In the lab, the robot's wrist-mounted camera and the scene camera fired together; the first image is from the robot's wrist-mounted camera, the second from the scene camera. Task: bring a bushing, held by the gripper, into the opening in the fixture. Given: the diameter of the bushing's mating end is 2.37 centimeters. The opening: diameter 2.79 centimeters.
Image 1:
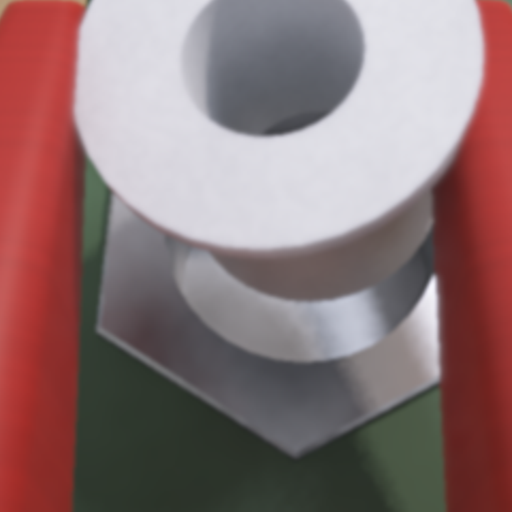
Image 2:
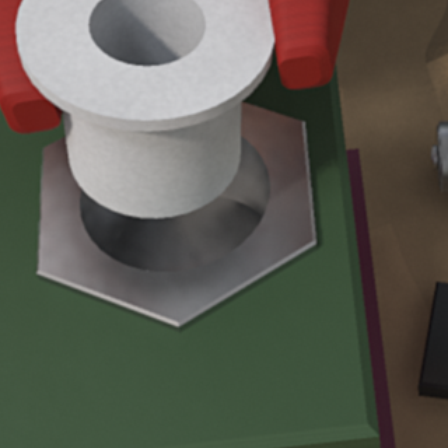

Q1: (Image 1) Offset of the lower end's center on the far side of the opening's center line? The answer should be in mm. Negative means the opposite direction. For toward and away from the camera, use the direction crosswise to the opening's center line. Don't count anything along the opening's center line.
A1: 0.3
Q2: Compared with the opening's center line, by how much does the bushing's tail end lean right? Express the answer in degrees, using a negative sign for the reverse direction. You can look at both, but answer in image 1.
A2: -7
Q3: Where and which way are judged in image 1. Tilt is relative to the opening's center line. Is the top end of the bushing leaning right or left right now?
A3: Left
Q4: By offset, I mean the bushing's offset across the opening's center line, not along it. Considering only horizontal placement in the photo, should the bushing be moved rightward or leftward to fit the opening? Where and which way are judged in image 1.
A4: It should be moved leftward.
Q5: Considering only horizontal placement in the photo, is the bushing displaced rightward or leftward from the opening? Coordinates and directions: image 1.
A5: It's displaced rightward.
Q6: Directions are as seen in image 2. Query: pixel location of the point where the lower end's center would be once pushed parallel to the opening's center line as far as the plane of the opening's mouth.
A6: (167, 195)
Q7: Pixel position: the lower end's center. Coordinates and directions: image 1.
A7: (313, 180)
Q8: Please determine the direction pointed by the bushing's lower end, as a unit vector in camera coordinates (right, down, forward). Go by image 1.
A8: [0.17, 0.47, 0.87]
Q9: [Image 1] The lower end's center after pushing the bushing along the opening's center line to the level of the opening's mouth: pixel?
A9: (313, 222)
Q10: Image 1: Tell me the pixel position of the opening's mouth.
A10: (303, 225)
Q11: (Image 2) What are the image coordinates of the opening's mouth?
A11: (175, 192)
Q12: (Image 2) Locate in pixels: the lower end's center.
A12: (155, 150)
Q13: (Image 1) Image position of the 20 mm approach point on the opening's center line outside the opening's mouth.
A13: (301, 139)
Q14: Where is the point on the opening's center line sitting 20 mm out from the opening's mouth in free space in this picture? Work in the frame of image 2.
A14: (151, 102)
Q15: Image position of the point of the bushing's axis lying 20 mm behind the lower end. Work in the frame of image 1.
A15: (281, 81)
